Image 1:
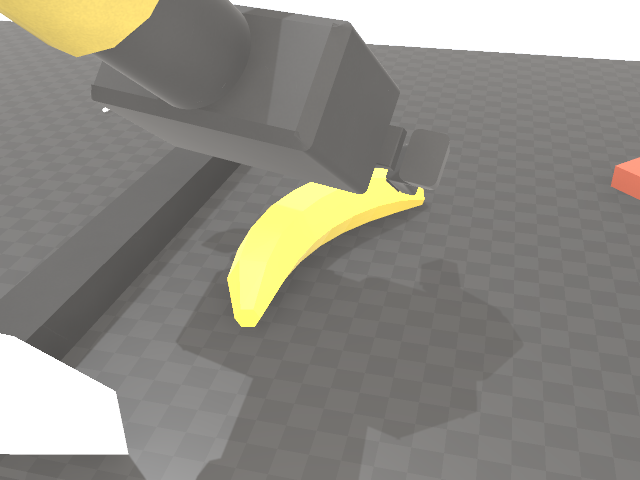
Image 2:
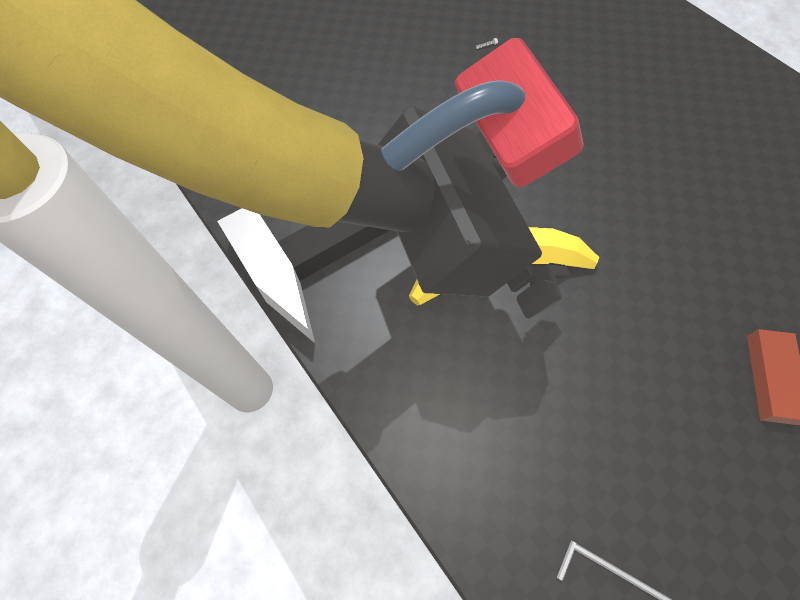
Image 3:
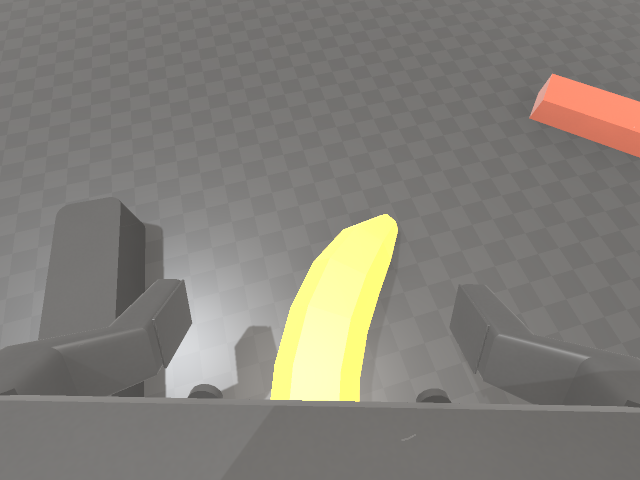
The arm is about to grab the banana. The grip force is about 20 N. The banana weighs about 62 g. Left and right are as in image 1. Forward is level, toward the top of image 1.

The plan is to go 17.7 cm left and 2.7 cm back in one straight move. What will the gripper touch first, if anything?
Nothing
